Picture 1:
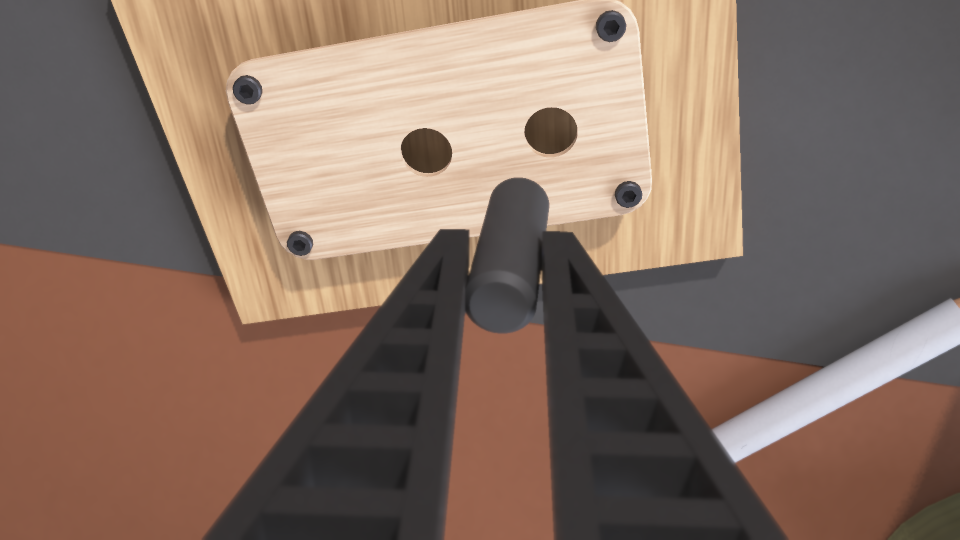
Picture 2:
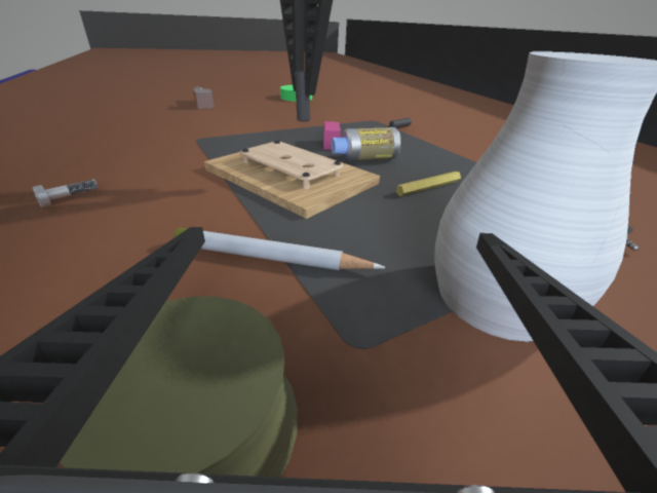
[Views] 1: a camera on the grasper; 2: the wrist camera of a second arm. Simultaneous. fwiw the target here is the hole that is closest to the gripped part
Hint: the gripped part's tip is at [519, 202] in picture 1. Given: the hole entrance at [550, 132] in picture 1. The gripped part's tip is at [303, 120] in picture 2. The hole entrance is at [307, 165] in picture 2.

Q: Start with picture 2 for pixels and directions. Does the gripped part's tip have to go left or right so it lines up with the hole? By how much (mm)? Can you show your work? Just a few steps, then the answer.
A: Tip at [303, 120], hole at [307, 165]
Gap along the axis ≈ 34.1 mm
Pushed straight in, it lands at [303, 162]
Its miss has a component of 4.2 px left
Scale that way ≈ 1.2 px/mm
Offset = 4.2 / 1.2 = 3.5 mm
=> Right, 3.5 mm
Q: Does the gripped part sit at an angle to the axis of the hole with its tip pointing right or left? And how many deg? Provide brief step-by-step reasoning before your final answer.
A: Tip at [303, 120]
30 mm back along its center line: [302, 78]
If it were straight, that would be at [303, 78]
The difference has a component of 1.5 px left
At about 1.35 px/mm, that's 1.5 / 1.35 = 1.1 mm
Its rear end leans asin(1.1 / 30) = 2° that way, so its tip points right
=> Right, 2°
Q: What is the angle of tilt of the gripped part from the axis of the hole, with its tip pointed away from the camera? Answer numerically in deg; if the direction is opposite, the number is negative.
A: -5
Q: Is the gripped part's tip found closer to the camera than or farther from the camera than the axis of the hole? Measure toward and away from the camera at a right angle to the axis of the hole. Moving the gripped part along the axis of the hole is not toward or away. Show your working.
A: Picture 2: tip at [303, 120], hole at [307, 165]
Picture 1: tip at [519, 202], hole at [550, 132]
Let g be the gap along the axis, d the offset away from picture 2's camera, and s the offset to the right in picture 2
s ≈ -3.5 mm
In picture 2 it looks 33.9 mm out along the axis: 0.94 g + 0.35 d = 33.9
In picture 1 it looks 11.6 mm out along the axis: 0.37 g - 0.62 d - 0.69 s = 11.6
Solving: g = 34.0 mm, d = 5.5 mm
=> Farther
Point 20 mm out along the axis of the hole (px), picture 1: [554, 171]
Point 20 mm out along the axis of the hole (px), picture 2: [308, 141]
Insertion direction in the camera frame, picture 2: [-0.04, 0.83, 0.55]
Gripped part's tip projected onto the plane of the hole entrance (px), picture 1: [519, 130]
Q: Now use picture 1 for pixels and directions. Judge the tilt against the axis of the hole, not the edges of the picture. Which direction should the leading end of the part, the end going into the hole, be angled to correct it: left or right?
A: left
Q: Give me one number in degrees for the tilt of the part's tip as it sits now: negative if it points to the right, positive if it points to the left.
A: -5°
